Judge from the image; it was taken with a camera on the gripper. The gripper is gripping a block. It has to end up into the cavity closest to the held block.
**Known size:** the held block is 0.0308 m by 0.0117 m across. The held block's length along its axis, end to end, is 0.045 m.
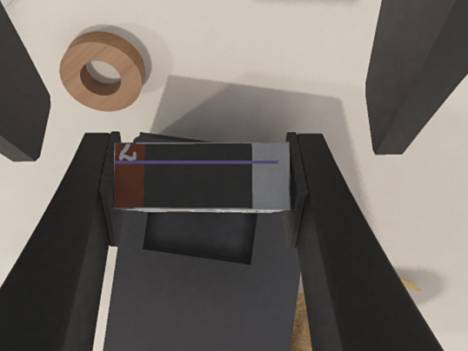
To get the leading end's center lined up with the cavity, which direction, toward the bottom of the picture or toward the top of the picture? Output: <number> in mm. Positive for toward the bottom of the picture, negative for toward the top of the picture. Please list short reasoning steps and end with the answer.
Leading end at [209, 189], cavity at [200, 230]
Gap along the axis ≈ 43.2 mm
Pushed straight in, it lands at [208, 182]
Its miss has a component of 48.4 px toward the top of the picture
Scale that way ≈ 2.92 px/mm
Offset = 48.4 / 2.92 = 16.6 mm
=> 16.6

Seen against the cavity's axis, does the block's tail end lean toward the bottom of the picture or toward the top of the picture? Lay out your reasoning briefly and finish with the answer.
Leading end at [209, 189]
30 mm back along its center line: [204, 181]
If it were straight, that would be at [210, 198]
The difference has a component of 16.8 px toward the top of the picture
At about 4.94 px/mm, that's 16.8 / 4.94 = 3.4 mm
Its tail end leans asin(3.4 / 30) = 7° that way, so its leading end points toward the bottom of the picture
=> Up

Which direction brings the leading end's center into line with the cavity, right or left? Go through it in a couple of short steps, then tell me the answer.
Leading end at [209, 189], cavity at [200, 230]
Gap along the axis ≈ 43.2 mm
Pushed straight in, it lands at [208, 182]
Its miss has a component of 8.2 px right
Scale that way ≈ 2.91 px/mm
Offset = 8.2 / 2.91 = 2.8 mm
=> Left

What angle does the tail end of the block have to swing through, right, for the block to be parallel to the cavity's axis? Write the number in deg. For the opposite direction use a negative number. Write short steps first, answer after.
Leading end at [209, 189]
30 mm back along its center line: [204, 181]
If it were straight, that would be at [210, 198]
The difference has a component of 6.0 px left
At about 4.93 px/mm, that's 6.0 / 4.93 = 1.2 mm
Its tail end leans asin(1.2 / 30) = 2° that way, so its leading end points right
=> 2

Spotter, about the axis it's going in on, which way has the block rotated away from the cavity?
Counterclockwise

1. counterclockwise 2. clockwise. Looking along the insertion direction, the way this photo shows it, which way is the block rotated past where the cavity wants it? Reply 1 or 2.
1
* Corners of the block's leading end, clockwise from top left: [151, 167], [268, 167], [269, 212], [150, 211]
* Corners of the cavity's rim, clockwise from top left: [150, 196], [258, 211], [250, 264], [142, 249]
